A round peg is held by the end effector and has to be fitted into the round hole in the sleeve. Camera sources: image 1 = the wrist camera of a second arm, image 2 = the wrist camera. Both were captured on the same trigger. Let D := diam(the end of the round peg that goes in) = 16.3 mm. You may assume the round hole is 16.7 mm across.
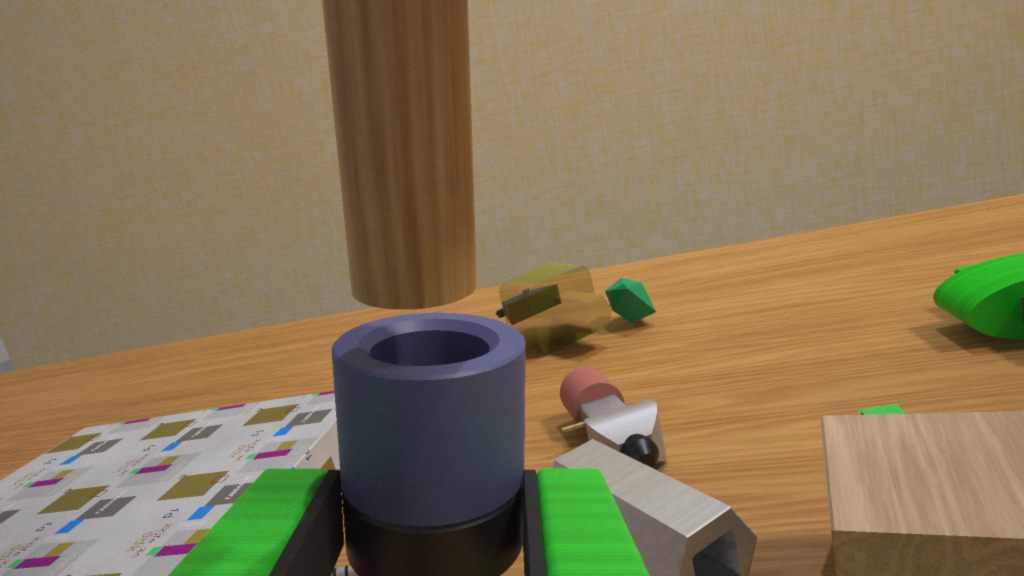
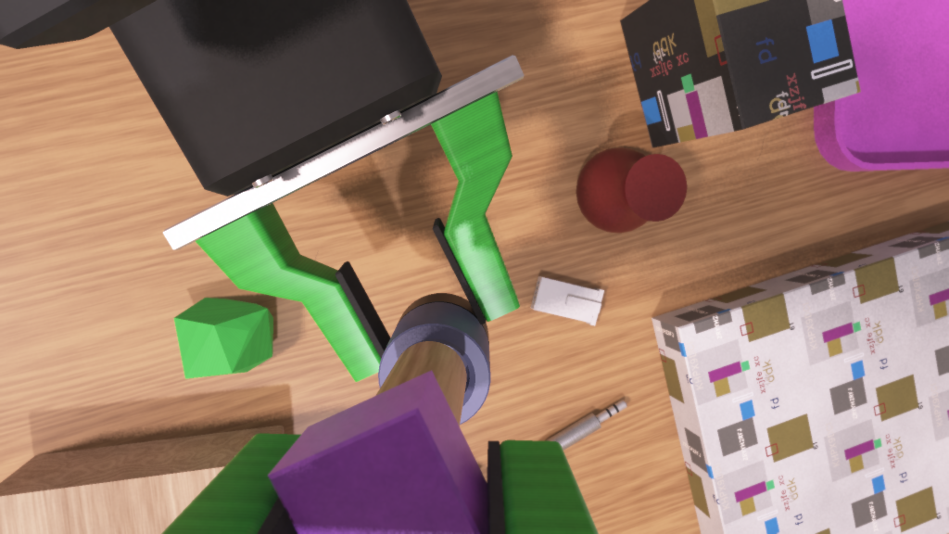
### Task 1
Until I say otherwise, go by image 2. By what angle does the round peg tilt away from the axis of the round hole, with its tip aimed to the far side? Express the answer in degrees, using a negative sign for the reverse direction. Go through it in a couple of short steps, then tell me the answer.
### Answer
If it were straight, the round peg would be seen about 22° from end-on
It's seen about 17° from end-on
Its back end leans 22 - 17 = 5° to the near side, so its tip points to the far side
Answer: 5
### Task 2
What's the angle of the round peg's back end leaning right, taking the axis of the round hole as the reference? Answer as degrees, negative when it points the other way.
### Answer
-2
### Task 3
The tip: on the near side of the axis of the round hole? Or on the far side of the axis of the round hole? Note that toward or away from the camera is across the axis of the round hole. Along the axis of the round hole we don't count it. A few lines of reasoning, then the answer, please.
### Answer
Image 2: tip at (429, 377), round hole at (434, 378)
Image 1: tip at (414, 286), round hole at (429, 339)
Let g be the gap along the axis, d the offset away from image 2's camera, and s the offset to the right in image 2
s ≈ -1.0 mm
In image 2 it looks -0.1 mm out along the axis: 0.37 g + 0.93 d + 0.01 s = -0.1
In image 1 it looks 7.0 mm out along the axis: 0.94 g + 0.24 d + 0.23 s = 7.0
Solving: g = 8.6 mm, d = -3.5 mm
Answer: near side
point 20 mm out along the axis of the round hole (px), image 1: (425, 196)
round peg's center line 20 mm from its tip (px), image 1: (404, 130)
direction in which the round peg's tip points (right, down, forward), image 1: [0.02, 0.94, 0.34]
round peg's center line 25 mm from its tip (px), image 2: (415, 417)
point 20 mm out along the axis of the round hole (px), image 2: (426, 414)
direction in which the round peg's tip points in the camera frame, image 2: [0.04, -0.11, 0.99]
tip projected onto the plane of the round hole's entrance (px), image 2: (432, 363)
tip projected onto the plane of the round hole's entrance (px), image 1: (417, 348)
